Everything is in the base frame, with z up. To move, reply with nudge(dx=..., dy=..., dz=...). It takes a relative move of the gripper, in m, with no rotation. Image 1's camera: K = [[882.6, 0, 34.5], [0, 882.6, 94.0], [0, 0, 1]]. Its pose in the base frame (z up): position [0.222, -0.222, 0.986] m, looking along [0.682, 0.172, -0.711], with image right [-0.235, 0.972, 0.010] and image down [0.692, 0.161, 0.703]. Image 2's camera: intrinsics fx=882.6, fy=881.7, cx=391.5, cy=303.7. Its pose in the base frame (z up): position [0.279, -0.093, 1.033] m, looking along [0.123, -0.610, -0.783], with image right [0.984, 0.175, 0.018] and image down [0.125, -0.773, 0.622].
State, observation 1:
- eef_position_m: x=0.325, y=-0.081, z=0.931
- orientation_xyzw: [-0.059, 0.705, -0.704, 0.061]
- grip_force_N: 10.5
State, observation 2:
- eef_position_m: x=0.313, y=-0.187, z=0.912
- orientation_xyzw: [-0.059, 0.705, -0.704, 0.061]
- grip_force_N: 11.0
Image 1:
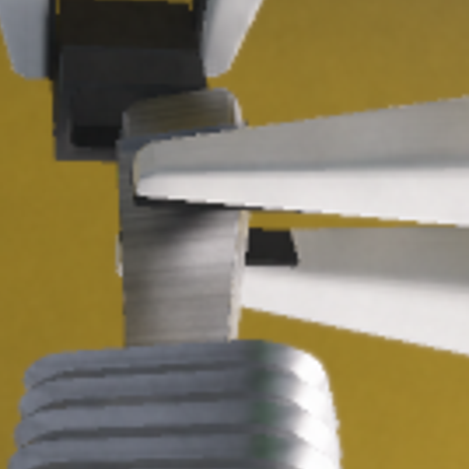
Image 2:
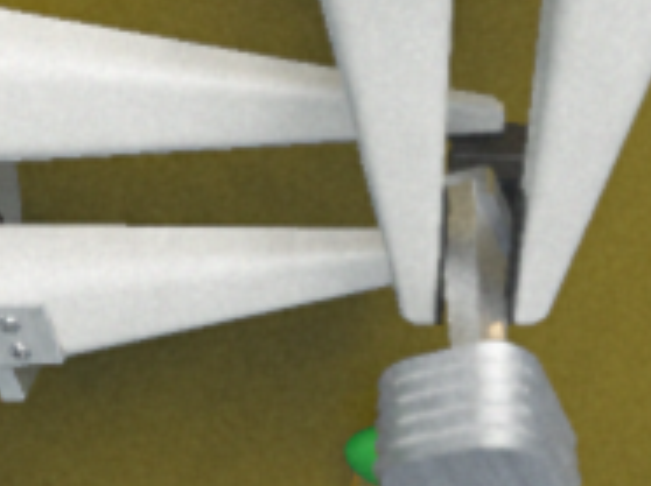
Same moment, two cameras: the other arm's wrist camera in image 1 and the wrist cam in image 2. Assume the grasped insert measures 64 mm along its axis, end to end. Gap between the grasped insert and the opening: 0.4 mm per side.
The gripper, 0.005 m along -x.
nudge(dx=-0.005, dy=0.000, dz=0.000)
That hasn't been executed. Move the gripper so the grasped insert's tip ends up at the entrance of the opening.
nudge(dx=0.006, dy=-0.007, dz=-0.003)
